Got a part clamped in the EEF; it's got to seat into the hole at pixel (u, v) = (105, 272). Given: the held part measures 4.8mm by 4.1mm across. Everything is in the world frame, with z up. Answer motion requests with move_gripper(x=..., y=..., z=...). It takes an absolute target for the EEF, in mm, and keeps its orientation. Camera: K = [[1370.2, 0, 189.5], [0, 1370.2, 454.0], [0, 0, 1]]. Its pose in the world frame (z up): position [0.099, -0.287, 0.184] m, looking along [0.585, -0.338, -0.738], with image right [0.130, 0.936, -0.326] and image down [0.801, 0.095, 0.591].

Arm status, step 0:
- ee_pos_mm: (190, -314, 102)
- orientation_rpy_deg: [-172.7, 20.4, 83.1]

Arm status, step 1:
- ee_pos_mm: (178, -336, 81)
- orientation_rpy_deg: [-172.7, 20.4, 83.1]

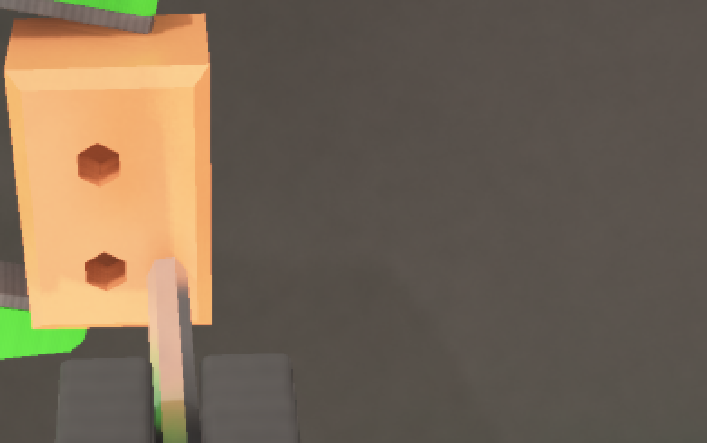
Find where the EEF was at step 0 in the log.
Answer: (190, -314, 102)
